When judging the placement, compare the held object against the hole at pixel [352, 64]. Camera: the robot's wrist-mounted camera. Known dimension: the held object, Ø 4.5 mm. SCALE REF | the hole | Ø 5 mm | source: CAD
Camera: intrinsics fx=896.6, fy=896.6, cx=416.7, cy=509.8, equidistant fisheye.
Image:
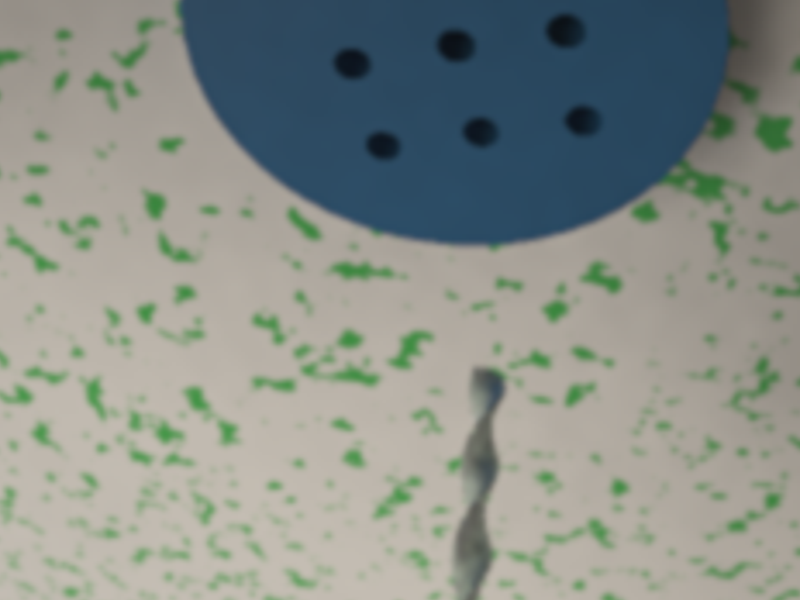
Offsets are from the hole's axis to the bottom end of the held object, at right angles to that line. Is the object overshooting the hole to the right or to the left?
right

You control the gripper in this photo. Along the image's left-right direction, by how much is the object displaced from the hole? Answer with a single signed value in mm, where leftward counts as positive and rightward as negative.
-24.5 mm

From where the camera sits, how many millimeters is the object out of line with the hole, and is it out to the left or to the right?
24.5 mm, to the right

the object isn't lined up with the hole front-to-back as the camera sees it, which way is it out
back, away from the camera

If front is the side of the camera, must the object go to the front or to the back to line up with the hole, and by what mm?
To the front, 20.6 mm.

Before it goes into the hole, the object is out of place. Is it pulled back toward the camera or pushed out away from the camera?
Pushed out
